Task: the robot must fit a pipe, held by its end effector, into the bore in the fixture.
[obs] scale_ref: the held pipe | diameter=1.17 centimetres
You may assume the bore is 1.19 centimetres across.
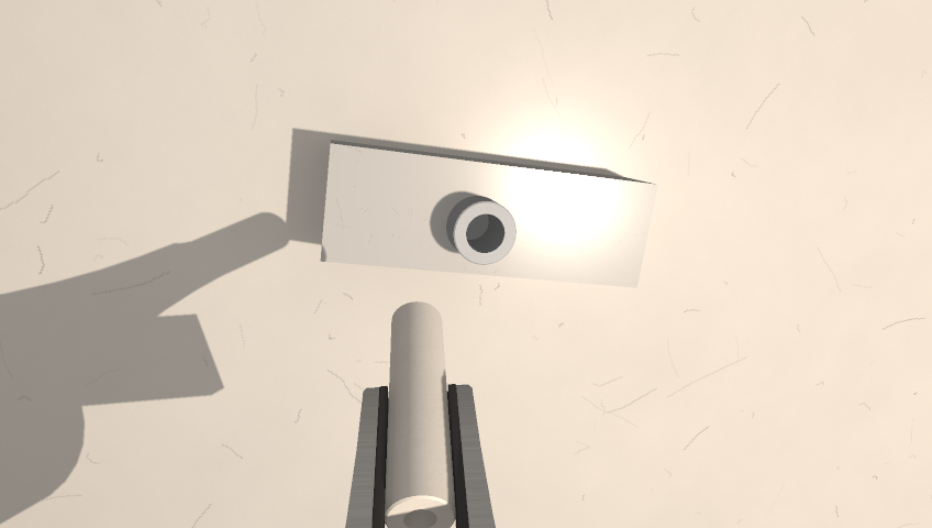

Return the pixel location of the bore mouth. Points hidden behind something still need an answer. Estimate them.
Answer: [485, 233]
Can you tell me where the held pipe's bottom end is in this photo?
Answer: [416, 321]
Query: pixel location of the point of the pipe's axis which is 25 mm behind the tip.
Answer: [418, 401]
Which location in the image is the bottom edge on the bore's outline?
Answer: [485, 253]
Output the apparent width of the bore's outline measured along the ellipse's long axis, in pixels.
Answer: 40
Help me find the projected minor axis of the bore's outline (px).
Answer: 38
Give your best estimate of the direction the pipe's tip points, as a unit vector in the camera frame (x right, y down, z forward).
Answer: [-0.07, -0.56, 0.83]
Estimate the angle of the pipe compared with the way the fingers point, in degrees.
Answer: 0
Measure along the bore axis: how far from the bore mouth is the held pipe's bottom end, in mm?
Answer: 41.2 mm
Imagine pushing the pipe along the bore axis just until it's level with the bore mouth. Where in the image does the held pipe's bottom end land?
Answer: [398, 276]
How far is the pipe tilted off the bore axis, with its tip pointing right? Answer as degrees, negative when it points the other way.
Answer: 7
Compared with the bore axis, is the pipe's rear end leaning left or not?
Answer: Yes
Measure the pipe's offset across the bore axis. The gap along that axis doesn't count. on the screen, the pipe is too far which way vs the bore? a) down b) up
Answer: a
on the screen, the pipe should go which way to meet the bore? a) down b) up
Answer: b
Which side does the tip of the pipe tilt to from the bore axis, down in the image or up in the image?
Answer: Up
